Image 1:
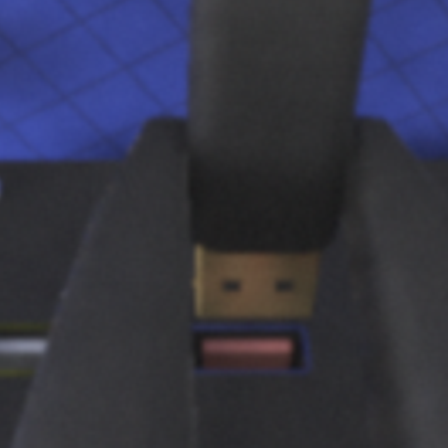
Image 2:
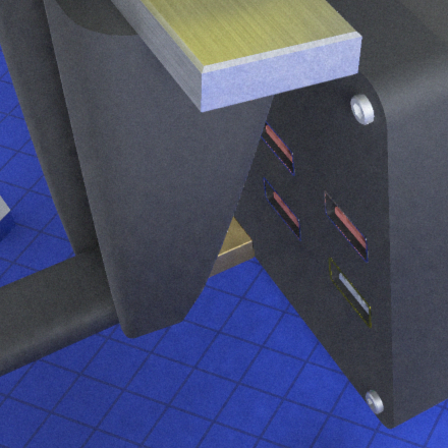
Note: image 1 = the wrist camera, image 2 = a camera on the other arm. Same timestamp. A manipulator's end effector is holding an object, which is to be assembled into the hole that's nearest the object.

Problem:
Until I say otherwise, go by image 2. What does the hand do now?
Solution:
It's lined up and straight, so slide it straight in.
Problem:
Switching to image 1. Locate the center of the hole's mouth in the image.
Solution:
[247, 349]
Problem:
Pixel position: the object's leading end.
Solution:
[253, 300]
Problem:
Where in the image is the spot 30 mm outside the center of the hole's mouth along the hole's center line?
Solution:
[264, 164]
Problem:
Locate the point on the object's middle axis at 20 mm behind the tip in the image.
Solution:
[264, 172]
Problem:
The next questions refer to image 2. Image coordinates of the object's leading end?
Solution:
[238, 227]
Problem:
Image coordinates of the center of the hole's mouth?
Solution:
[282, 208]
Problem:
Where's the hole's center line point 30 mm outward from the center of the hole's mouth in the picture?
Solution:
[123, 277]
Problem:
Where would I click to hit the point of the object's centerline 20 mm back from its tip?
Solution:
[131, 274]
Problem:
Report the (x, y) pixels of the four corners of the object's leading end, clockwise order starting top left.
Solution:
[221, 198], [253, 240], [255, 257], [224, 216]
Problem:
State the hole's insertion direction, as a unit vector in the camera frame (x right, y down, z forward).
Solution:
[0.82, -0.39, 0.42]
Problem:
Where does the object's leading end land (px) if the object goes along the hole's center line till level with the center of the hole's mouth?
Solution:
[281, 209]
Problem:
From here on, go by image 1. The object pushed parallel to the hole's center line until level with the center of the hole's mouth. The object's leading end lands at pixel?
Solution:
[249, 348]
